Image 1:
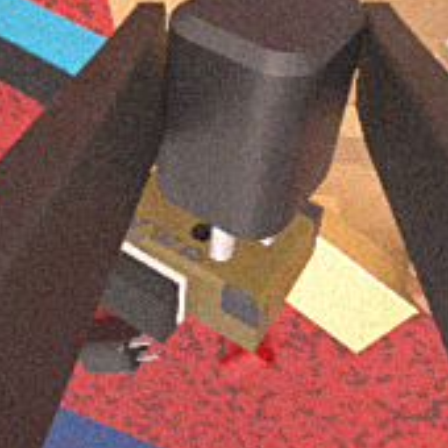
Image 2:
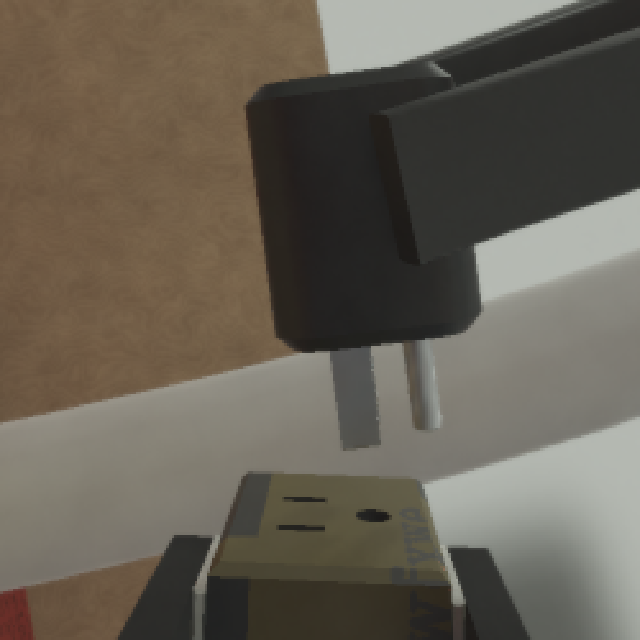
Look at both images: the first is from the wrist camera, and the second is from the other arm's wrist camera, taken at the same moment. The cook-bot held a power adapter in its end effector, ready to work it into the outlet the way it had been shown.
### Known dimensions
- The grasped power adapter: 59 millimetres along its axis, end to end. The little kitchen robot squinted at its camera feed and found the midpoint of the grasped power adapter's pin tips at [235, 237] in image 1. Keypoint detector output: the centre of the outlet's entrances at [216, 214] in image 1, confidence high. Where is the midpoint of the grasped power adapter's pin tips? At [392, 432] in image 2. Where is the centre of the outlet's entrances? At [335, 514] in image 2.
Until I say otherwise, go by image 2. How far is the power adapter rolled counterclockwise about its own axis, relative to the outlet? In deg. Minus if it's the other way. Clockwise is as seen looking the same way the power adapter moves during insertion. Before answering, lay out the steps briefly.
Across its tip, its midline runs from [344, 437] to [441, 426]
Matched to the outlet, that would run from [344, 438] to [441, 426]
So it's rolled about 2° clockwise
Answer: -2

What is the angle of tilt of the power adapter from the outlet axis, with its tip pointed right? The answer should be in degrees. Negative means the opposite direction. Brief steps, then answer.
Tip at [392, 432]
50 mm back along its center line: [354, 135]
If it were straight, that would be at [402, 133]
The difference has a component of 48.5 px left
At about 6.04 px/mm, that's 48.5 / 6.04 = 8.0 mm
Its tail end leans asin(8.0 / 50) = 9° that way, so its tip points right
Answer: 9

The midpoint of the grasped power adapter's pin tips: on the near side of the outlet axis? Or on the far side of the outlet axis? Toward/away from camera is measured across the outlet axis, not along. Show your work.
Image 2: tip at [392, 432], outlet at [335, 514]
Image 1: tip at [235, 237], outlet at [216, 214]
Let g be the gap along the axis, d the offset away from image 2's camera, and s the offset to the right in image 2
s ≈ 8.8 mm
In image 2 it looks 13.3 mm out along the axis: 0.94 g + 0.33 d - 0.01 s = 13.3
In image 1 it looks 4.5 mm across the axis (right is positive): 0.85 d - 0.53 s = 4.5
Solving: g = 10.5 mm, d = 10.8 mm
Answer: far side
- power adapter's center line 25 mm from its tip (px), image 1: [250, 150]
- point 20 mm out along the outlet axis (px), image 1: [218, 161]
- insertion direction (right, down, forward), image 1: [-0.08, 0.72, 0.69]
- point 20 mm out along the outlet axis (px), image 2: [339, 386]
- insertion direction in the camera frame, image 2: [-0.03, 1.00, 0.01]
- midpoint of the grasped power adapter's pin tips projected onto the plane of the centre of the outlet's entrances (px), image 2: [390, 494]
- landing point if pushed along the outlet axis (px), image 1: [233, 262]

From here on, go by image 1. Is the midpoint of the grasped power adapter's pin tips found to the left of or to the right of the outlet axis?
right

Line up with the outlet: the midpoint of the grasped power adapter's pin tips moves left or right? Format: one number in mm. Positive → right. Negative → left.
-4.8

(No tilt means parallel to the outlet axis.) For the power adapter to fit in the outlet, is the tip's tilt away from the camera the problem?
No

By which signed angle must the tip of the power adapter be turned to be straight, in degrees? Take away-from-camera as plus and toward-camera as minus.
+9°

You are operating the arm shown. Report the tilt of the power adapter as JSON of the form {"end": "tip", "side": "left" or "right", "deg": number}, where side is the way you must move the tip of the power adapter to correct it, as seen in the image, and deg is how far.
{"end": "tip", "side": "right", "deg": 3}
